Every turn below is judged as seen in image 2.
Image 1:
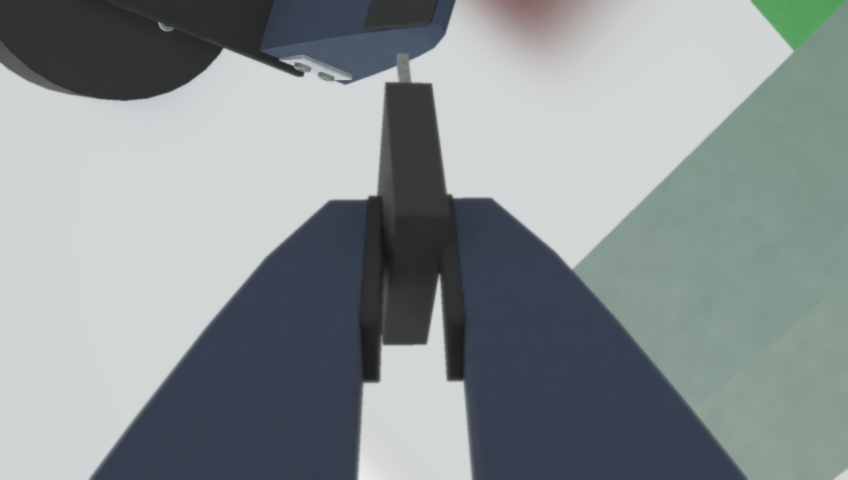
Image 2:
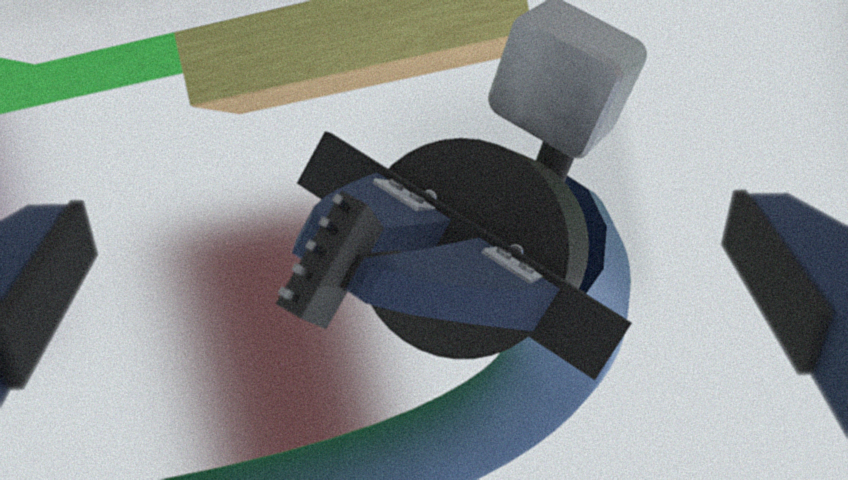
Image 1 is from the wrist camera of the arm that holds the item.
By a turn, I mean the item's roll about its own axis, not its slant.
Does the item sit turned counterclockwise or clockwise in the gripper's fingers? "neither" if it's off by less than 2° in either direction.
counterclockwise
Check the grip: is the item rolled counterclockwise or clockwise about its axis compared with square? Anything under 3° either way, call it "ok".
counterclockwise
